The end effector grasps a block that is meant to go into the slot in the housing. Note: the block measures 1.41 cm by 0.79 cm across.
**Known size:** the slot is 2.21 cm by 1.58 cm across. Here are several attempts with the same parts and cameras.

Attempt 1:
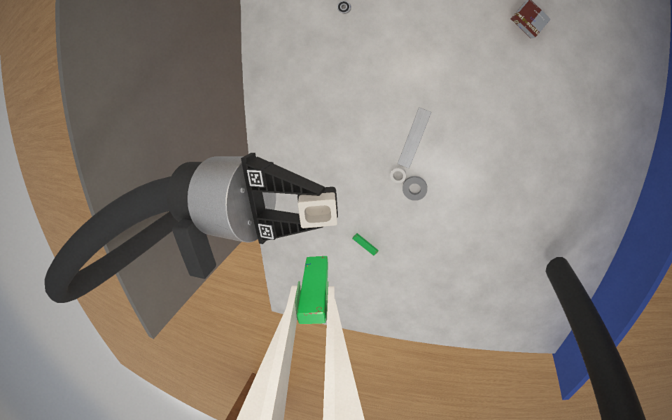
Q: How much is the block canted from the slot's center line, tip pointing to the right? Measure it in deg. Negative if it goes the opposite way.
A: 3
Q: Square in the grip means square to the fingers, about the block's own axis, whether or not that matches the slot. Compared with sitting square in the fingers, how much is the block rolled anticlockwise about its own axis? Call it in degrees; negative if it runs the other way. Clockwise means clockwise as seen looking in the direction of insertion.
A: 4
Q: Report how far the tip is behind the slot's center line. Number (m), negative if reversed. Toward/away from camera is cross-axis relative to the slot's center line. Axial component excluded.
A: 0.0021
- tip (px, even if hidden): [317, 260]
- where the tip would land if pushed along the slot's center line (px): [318, 216]
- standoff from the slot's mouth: 0.0613 m

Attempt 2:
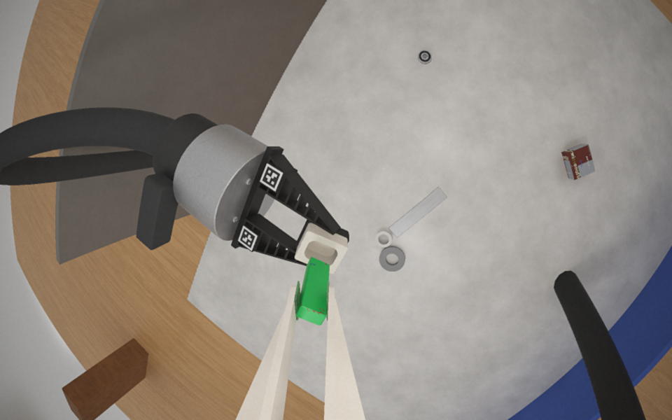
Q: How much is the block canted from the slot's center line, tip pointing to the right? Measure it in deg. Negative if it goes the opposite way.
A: 1
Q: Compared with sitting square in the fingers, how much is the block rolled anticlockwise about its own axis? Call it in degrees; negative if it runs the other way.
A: -26
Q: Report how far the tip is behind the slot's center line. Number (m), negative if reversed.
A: 0.0021
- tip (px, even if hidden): [318, 265]
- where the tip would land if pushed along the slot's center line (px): [319, 256]
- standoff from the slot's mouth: 0.0116 m

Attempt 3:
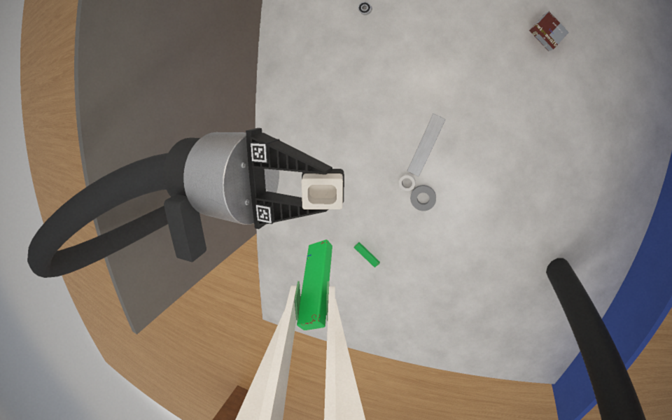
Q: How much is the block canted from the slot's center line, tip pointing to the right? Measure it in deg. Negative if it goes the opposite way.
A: 1
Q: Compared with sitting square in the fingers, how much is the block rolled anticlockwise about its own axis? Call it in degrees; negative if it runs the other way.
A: 30
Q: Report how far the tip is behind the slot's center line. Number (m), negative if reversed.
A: 0.0163
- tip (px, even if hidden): [320, 245]
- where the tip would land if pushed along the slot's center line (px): [323, 214]
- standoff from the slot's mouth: 0.0481 m

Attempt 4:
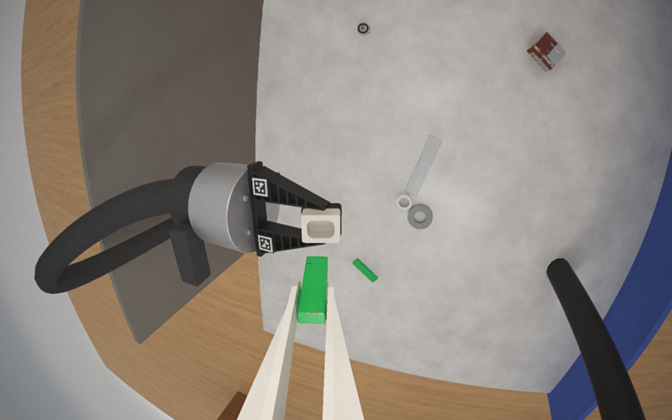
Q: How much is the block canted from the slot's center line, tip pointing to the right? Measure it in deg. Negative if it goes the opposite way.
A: 0
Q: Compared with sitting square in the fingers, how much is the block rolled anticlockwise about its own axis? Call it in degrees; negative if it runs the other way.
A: 0
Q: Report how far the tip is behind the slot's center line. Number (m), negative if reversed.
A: 0.0000
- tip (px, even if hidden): [317, 260]
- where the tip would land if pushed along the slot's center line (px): [320, 229]
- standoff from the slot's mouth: 0.0475 m

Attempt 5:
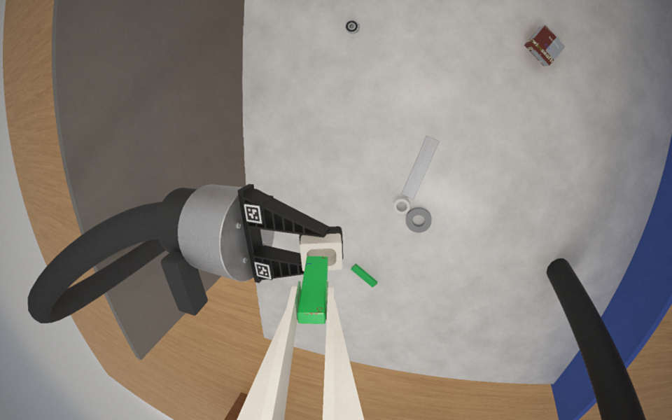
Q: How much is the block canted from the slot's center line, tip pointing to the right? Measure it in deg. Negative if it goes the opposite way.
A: 3
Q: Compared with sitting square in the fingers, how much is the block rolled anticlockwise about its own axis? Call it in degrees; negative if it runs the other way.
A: 0
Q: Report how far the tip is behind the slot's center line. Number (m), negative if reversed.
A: -0.0128
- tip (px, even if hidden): [317, 260]
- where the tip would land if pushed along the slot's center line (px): [317, 242]
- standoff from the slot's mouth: 0.0239 m

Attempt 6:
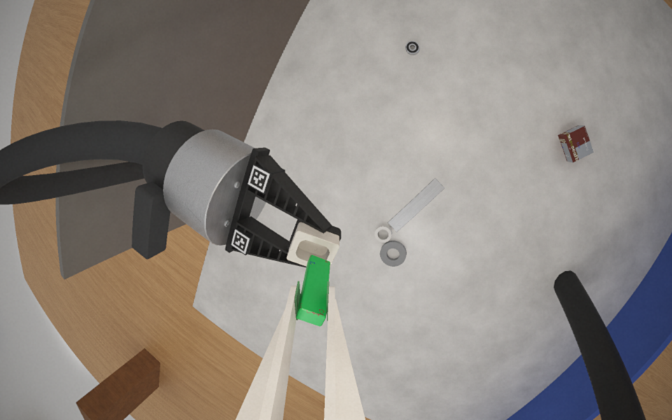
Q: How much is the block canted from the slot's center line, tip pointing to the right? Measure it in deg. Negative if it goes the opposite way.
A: 2
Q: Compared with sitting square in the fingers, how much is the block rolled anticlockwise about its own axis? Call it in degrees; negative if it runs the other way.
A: -23
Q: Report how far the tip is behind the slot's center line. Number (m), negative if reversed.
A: 0.0013
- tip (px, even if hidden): [318, 262]
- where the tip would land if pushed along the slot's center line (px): [319, 255]
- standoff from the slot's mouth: 0.0092 m
